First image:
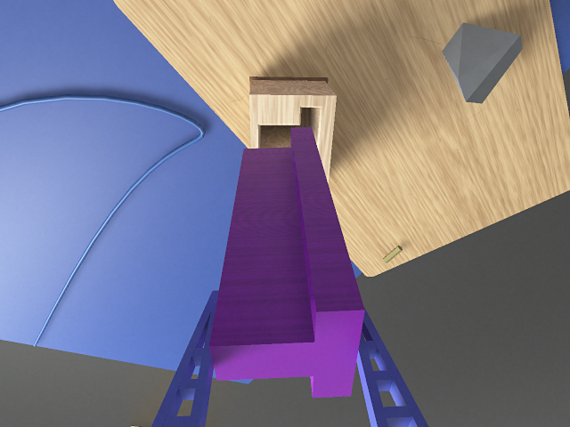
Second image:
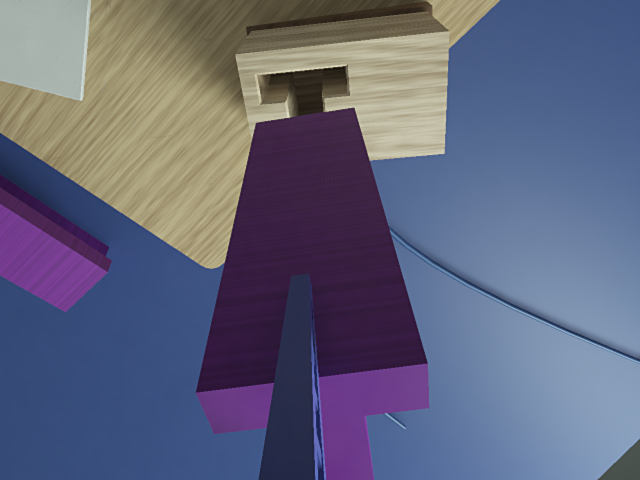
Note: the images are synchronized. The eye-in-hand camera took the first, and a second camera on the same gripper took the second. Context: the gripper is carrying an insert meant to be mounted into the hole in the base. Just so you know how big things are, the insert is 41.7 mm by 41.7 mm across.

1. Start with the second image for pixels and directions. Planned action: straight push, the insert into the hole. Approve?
No. Tilt the insert's tail end 3 deg to the left, pivoting on its tip. Twist it 2 deg clockwise, as seen from its tail end. Move the insert 4.6 mm to the left and 8.0 mm nearer to the camera. Then push it straight in.
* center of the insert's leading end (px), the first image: (277, 160)
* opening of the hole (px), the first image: (289, 137)
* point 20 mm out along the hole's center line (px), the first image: (290, 147)
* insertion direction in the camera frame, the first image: [-0.04, -0.52, 0.86]
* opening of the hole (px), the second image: (306, 114)
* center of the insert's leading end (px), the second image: (312, 160)
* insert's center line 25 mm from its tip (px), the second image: (313, 186)
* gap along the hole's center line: 35.7 mm
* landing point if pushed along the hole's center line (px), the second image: (314, 131)
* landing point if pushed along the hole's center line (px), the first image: (276, 141)

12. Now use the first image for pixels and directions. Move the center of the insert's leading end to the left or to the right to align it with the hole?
right
